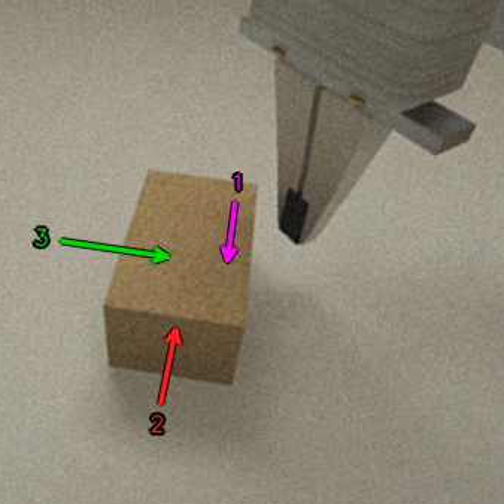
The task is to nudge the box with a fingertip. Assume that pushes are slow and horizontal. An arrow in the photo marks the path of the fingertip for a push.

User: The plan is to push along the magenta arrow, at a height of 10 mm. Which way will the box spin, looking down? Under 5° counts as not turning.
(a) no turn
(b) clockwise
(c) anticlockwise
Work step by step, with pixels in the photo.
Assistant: The push goes from [235, 202] to [227, 260].
In the photo, it goes mostly down.
The center of mass is at [187, 270]. Projected to the push's height, it's at [186, 283].
The push's line passes right of the center of mass.
Pushing down, right of the center of mass, turns it clockwise.
Answer: b
